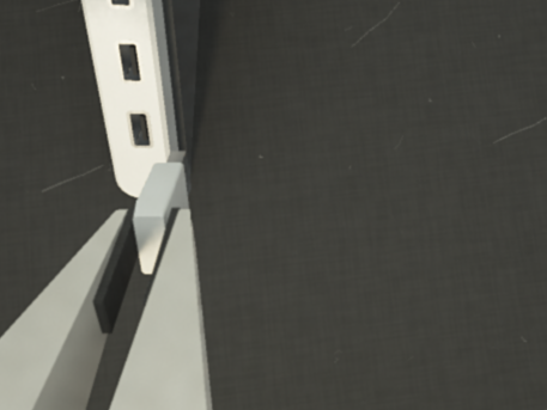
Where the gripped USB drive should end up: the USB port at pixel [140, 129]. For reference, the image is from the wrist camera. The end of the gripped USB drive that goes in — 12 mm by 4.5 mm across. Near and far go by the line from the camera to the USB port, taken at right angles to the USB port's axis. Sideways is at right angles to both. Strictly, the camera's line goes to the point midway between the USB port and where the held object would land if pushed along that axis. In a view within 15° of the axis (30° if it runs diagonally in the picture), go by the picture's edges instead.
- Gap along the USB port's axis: 30 mm
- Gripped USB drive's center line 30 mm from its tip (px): [157, 231]

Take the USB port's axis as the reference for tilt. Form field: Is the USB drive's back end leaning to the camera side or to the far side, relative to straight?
The back end leans 9° to the camera side.
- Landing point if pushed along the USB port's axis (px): [195, 109]

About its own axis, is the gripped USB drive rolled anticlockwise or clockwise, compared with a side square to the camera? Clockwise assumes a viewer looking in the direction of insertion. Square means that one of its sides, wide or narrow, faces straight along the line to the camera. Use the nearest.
Anticlockwise
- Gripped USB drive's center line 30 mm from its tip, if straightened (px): [162, 247]

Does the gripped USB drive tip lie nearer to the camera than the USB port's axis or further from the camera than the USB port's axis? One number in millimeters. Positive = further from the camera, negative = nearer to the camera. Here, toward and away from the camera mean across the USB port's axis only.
-14

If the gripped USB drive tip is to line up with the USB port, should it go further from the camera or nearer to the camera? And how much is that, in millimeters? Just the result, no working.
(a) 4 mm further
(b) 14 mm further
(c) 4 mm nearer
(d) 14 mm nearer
b
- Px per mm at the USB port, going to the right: 3.2

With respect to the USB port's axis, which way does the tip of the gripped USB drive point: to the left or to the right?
Right
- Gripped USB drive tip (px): [181, 169]
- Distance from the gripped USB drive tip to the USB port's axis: 20 mm
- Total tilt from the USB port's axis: 10°
